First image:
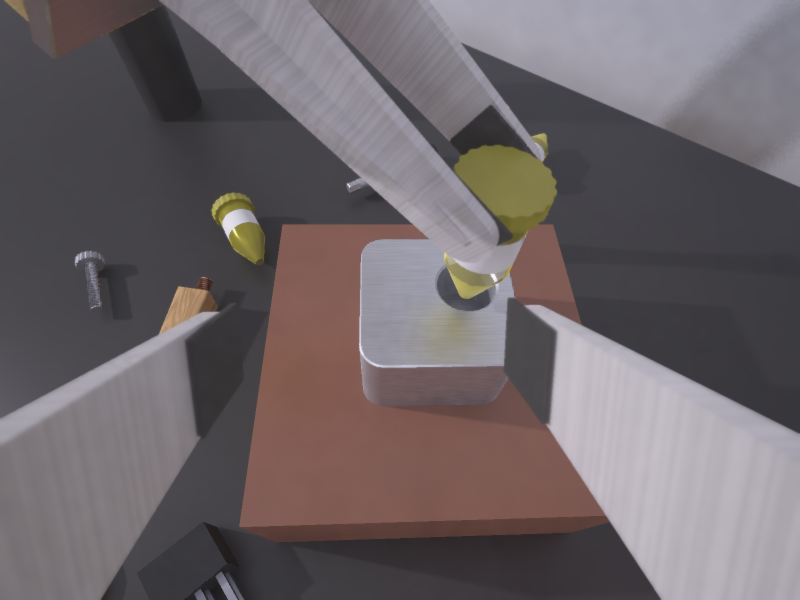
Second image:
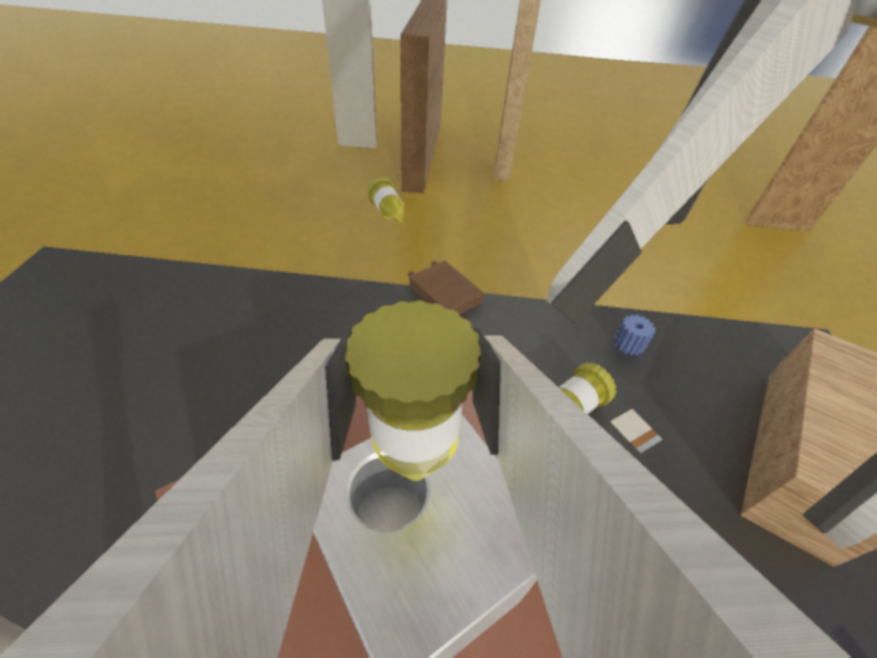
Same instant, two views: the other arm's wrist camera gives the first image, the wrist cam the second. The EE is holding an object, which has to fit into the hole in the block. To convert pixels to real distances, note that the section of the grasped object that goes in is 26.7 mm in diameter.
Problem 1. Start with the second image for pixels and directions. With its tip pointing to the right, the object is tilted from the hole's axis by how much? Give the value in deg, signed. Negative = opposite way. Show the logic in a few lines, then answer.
Tip at [416, 471]
50 mm back along its center line: [414, 383]
If it were straight, that would be at [418, 386]
The difference has a component of 4.5 px to the left
At about 3.74 px/mm, that's 4.5 / 3.74 = 1.2 mm
Its back end leans asin(1.2 / 50) = 1° that way, so its tip points to the right
Answer: 1
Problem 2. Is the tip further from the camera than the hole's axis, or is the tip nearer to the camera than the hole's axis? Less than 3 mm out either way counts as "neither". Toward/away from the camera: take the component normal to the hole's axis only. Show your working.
The second image: tip at [416, 471], hole at [388, 489]
The first image: tip at [466, 292], hole at [466, 284]
Let g be the gap along the axis, d the offset away from the second image's camera, and s the offset to the right in the second image
s ≈ 9.7 mm
In the second image it looks 4.6 mm out along the axis: 0.4 g + 0.91 d - 0.07 s = 4.6
In the first image it looks -3.6 mm out along the axis: 0.59 g - 0.14 d - 0.8 s = -3.6
Solving: g = 7.6 mm, d = 2.4 mm
Answer: neither
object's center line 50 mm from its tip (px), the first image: [493, 211]
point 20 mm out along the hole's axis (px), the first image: [474, 258]
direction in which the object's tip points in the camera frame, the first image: [-0.07, 0.54, 0.84]
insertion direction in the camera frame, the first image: [-0.04, 0.54, 0.84]
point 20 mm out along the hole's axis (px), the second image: [386, 462]
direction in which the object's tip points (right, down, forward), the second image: [-0.03, 0.70, 0.71]
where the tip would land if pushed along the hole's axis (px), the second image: [415, 481]
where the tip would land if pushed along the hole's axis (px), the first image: [463, 302]
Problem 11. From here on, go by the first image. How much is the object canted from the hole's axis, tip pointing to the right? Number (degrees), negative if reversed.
-1
